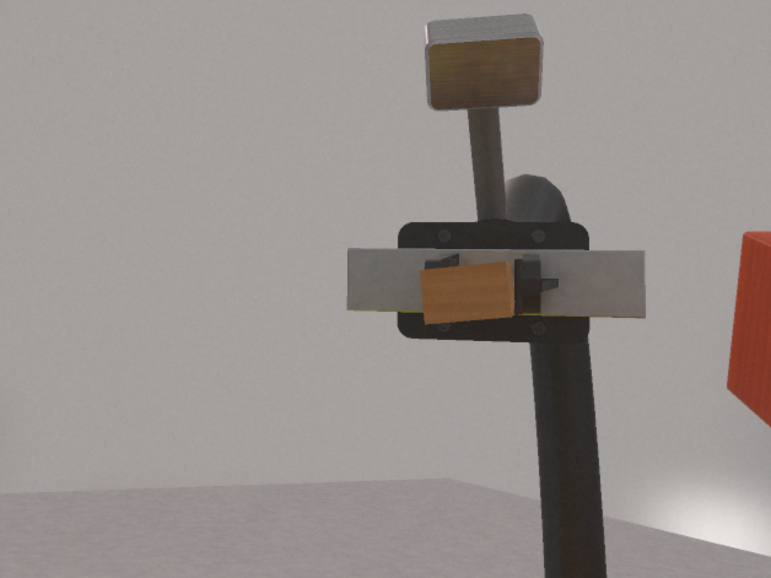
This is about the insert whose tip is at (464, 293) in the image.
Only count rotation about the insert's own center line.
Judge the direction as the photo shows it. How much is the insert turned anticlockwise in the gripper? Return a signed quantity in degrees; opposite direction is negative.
7

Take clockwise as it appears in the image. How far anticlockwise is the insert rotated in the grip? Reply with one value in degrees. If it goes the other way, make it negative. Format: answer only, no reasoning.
7
